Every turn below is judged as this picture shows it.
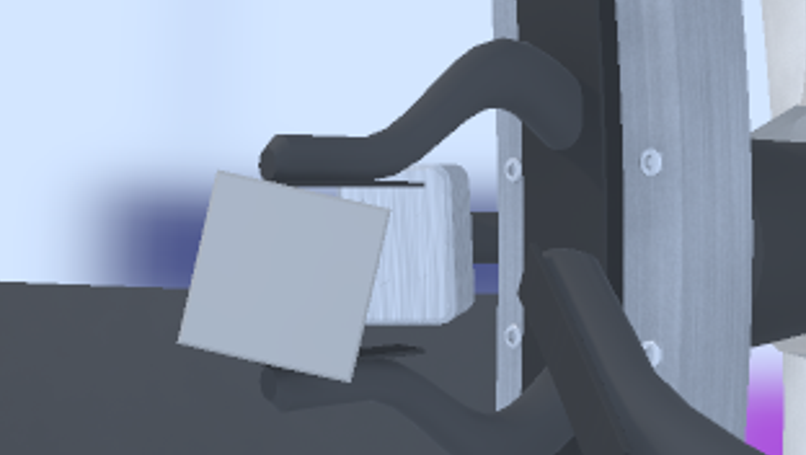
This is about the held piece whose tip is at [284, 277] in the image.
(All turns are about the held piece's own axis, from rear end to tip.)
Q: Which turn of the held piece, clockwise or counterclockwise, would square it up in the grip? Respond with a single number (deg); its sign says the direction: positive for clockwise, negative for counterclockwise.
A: -13
